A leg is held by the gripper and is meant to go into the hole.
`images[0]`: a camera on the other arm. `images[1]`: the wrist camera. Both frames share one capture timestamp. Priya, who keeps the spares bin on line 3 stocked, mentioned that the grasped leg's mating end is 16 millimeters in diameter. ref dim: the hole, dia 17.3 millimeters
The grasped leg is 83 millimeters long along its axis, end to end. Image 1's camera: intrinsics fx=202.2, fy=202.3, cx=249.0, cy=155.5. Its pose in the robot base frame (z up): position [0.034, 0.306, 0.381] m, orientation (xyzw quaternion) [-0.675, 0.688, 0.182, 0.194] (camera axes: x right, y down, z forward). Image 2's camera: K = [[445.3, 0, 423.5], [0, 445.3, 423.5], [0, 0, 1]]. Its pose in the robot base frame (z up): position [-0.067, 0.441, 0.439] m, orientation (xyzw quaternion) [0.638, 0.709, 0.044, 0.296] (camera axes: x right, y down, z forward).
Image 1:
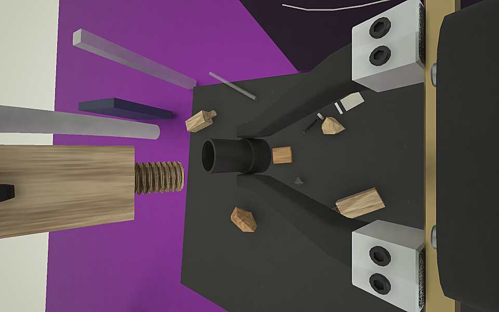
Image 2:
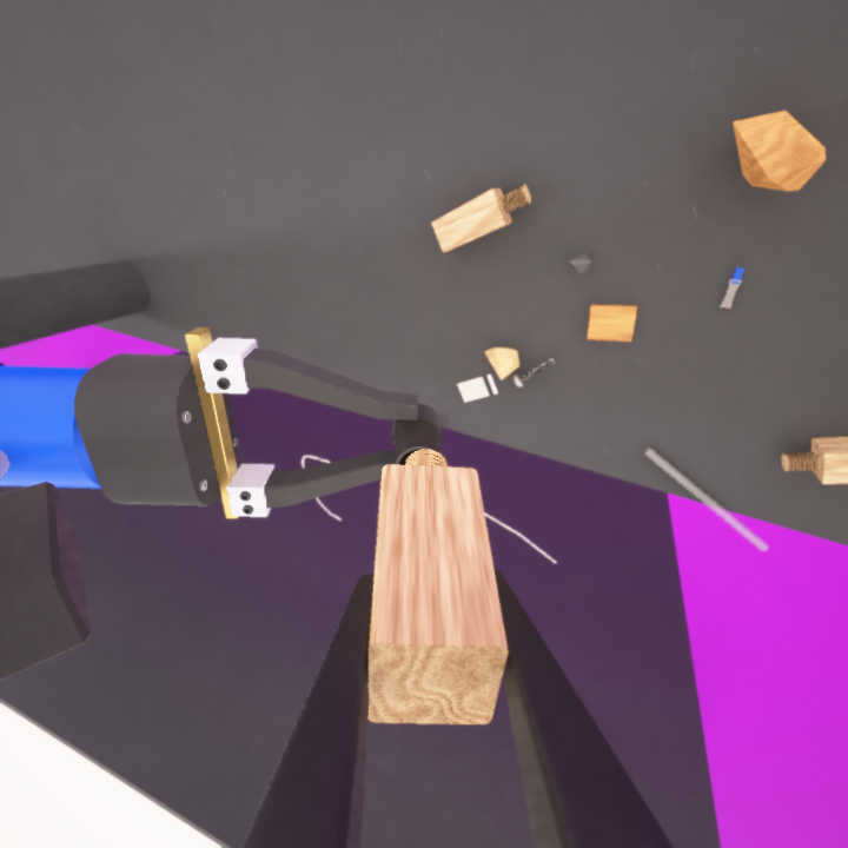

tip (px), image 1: (179, 176)
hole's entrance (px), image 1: (207, 155)
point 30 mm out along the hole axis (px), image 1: (148, 155)
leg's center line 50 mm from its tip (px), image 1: (46, 183)
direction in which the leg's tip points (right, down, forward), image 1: [0.80, 0.00, 0.60]
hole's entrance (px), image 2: (419, 467)
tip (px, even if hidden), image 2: (425, 465)
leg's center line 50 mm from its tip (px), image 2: (429, 566)
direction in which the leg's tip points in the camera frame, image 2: [-0.02, -0.47, 0.88]
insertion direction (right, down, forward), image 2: [-0.04, -0.48, 0.88]
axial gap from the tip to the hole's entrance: 14.8 mm
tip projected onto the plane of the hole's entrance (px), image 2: (423, 445)
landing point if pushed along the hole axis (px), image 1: (206, 174)

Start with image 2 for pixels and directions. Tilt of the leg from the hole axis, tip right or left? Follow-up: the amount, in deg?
right, 1 degree

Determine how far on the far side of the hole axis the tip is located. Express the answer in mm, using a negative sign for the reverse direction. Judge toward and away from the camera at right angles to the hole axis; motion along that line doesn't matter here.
-10.4

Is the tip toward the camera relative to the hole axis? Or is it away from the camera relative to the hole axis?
toward

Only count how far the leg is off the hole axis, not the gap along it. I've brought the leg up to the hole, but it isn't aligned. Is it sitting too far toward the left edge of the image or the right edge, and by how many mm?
The right edge, 2.5 mm

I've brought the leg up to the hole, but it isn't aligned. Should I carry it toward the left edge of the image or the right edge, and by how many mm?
The left edge, 2.5 mm

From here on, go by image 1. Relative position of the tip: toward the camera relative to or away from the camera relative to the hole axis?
away

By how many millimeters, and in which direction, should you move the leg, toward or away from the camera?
2.1 mm toward the camera

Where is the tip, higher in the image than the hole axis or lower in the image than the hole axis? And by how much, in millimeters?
lower, 10.5 mm

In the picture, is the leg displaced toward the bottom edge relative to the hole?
Yes
